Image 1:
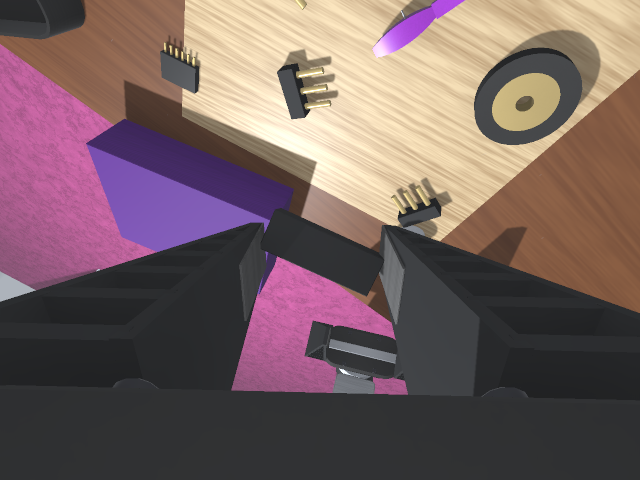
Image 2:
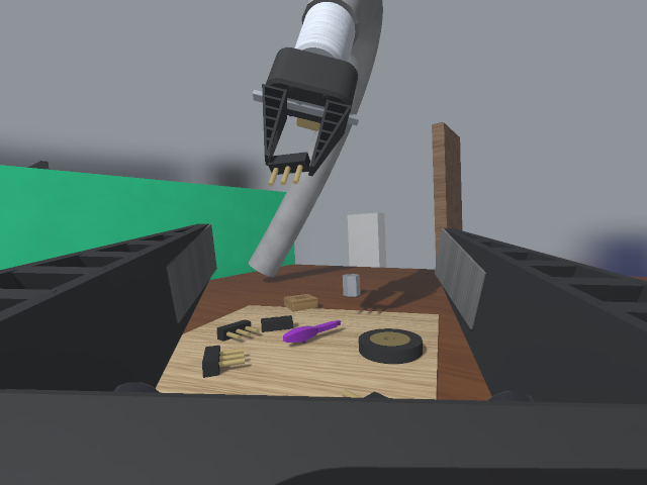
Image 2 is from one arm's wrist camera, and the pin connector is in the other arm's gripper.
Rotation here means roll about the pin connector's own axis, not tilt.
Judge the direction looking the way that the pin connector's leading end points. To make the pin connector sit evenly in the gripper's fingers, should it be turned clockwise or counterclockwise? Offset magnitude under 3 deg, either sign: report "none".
Counterclockwise
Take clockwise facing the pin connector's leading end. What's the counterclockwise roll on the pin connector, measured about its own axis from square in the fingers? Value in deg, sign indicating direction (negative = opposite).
23
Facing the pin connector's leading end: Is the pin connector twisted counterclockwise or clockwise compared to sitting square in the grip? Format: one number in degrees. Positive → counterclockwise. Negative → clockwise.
23
